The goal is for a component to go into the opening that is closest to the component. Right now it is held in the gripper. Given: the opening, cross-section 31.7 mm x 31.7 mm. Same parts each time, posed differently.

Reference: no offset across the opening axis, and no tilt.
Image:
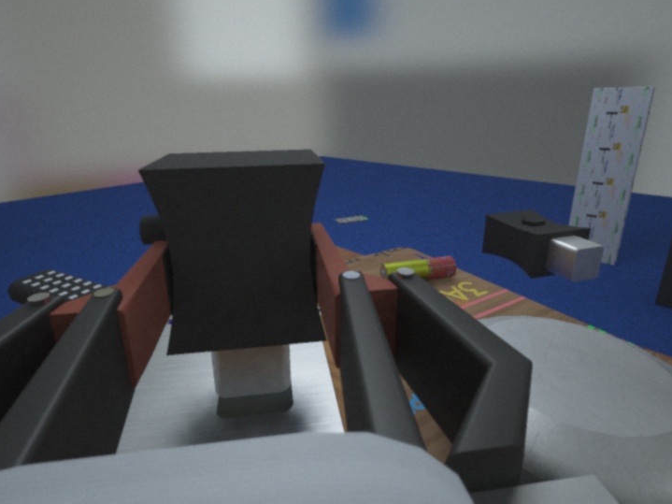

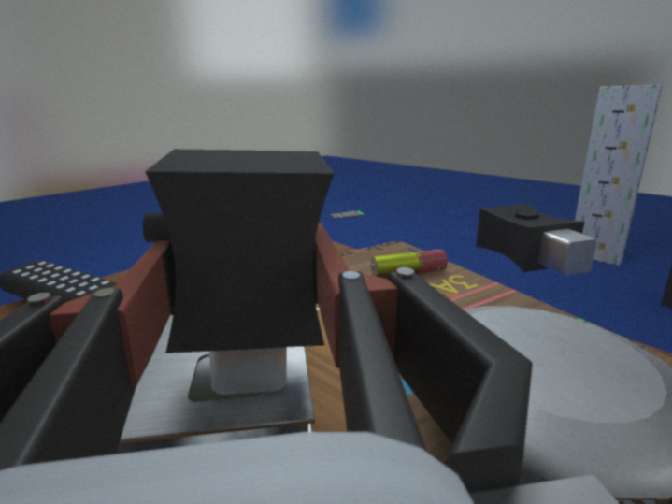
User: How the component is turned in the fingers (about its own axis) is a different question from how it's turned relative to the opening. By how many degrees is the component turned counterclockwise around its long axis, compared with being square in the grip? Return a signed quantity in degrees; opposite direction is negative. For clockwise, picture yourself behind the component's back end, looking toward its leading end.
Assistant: 0

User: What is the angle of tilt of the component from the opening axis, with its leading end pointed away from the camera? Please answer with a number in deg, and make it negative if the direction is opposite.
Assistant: 3

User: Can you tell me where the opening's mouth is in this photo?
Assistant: (229, 373)

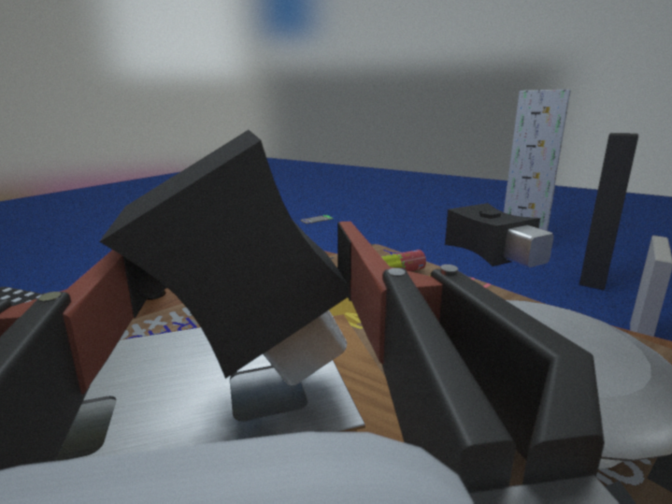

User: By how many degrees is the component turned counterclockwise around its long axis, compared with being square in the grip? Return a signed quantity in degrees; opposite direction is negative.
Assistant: 9

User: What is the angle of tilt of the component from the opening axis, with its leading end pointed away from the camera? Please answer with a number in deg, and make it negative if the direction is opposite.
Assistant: 6

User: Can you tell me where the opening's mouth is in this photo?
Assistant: (267, 388)

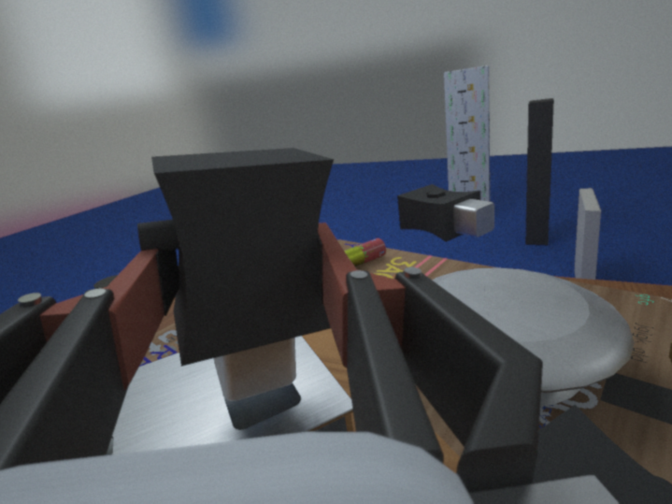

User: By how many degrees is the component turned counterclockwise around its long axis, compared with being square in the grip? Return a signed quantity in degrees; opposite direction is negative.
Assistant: 16

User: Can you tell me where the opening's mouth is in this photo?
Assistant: (260, 394)

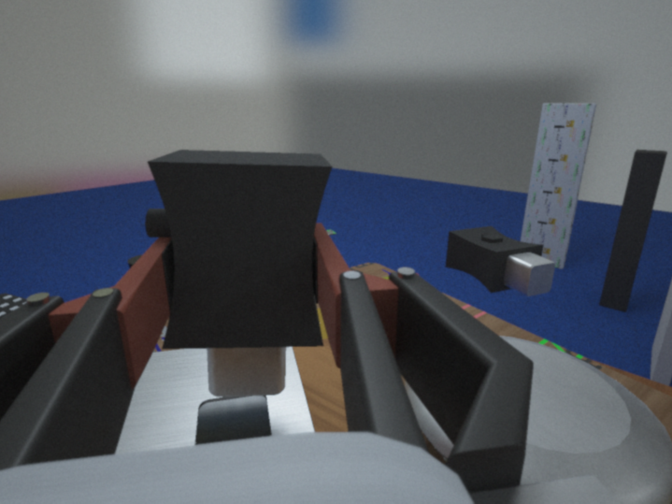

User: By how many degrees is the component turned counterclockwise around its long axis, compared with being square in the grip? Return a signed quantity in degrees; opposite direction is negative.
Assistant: -2

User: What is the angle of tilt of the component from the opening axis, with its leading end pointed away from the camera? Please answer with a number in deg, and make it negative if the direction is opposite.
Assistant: -1

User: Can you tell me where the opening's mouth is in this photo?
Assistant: (233, 420)

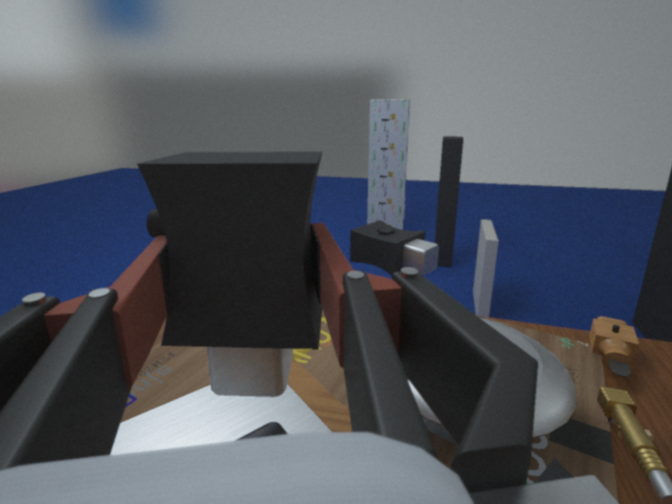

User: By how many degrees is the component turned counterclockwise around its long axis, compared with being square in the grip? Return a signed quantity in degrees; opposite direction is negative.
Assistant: -11

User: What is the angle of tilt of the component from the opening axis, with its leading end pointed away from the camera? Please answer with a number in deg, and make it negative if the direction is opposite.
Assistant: -2

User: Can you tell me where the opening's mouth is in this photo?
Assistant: (262, 455)
